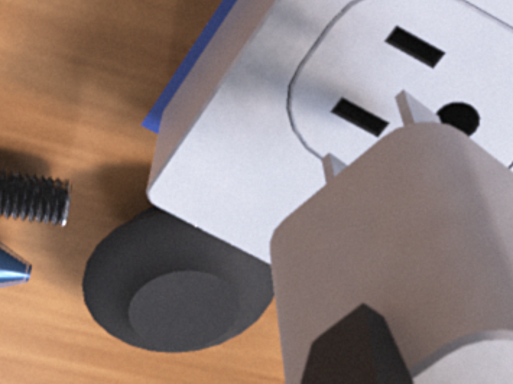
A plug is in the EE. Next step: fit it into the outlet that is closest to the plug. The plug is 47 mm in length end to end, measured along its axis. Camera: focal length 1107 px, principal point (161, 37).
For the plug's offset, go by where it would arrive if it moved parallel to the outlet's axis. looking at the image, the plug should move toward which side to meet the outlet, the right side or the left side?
the right side

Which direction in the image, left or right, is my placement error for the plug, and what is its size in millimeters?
Left, 2.8 mm

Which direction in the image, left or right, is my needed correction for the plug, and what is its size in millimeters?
Right, 2.8 mm

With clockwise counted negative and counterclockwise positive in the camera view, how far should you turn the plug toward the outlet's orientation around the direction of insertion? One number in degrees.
+12°

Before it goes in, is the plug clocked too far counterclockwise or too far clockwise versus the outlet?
clockwise

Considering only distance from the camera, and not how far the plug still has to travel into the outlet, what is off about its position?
It is too far from the camera

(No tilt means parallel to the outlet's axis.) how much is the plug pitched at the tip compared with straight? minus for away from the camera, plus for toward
+5°

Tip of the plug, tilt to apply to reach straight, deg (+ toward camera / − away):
-5°

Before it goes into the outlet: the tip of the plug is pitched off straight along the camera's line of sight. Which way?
Toward the lens

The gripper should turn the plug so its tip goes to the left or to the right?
So the tip goes to the right.

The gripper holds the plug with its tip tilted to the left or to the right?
The tip is tilted to the left.

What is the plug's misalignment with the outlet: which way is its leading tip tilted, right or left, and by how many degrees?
Left, 5 degrees
